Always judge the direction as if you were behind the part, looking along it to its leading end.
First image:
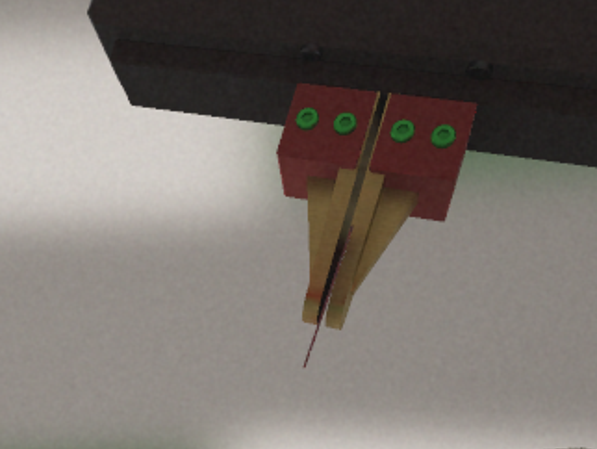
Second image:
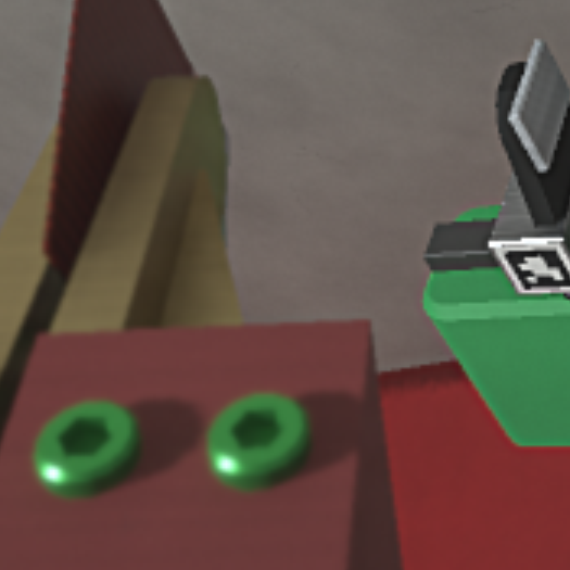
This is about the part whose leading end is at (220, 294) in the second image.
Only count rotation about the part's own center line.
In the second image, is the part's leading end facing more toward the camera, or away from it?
away

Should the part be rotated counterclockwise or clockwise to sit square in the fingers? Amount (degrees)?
clockwise, 4 degrees
